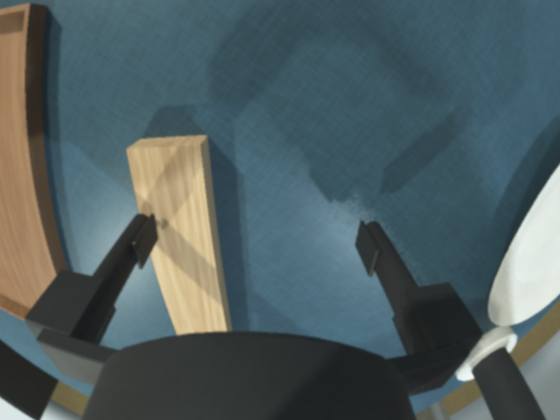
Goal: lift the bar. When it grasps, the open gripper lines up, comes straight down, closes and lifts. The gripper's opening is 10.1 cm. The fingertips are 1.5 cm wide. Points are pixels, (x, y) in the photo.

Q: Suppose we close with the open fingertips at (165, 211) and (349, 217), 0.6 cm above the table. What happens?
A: A finger hits the bar on the way in.
